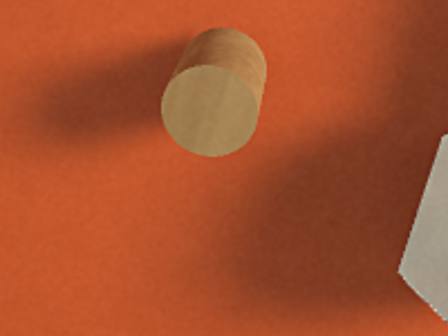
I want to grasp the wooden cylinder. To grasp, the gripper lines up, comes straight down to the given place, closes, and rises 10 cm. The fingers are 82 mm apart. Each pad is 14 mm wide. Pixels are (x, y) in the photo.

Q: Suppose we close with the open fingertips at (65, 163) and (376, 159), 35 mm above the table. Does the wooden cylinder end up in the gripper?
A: No
